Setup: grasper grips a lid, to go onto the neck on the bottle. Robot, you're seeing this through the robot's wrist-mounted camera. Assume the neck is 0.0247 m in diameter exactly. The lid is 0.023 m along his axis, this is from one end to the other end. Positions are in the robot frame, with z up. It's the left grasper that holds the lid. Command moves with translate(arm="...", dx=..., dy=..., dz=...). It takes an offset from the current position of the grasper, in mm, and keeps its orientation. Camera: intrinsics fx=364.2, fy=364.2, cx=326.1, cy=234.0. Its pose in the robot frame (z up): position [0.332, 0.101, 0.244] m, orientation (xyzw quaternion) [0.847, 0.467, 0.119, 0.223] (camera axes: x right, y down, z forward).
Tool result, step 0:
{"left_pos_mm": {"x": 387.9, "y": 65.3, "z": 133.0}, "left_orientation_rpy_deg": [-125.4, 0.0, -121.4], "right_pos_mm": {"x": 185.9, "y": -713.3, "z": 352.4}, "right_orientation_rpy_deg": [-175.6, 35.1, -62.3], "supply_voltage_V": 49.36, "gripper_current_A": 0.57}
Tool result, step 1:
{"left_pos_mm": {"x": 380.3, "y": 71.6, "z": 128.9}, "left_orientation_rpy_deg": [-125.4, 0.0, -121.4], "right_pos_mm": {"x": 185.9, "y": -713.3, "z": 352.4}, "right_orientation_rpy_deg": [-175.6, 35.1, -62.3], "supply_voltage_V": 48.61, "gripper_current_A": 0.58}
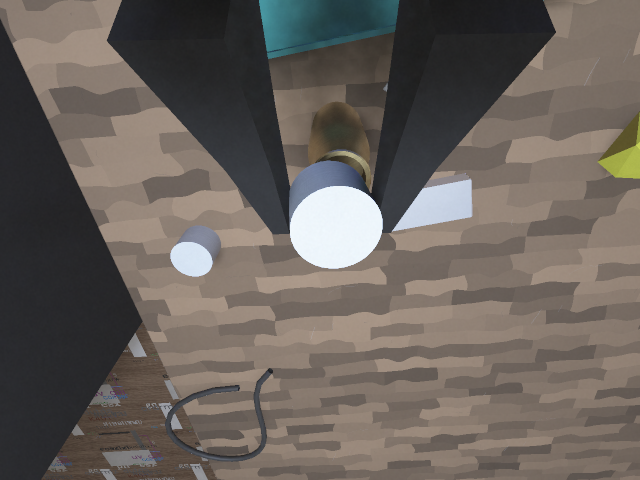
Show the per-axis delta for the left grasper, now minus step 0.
{"x": -7.6, "y": 6.3, "z": -4.1}
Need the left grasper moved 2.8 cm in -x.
translate(arm="left", dx=-28.0, dy=0.0, dz=0.0)
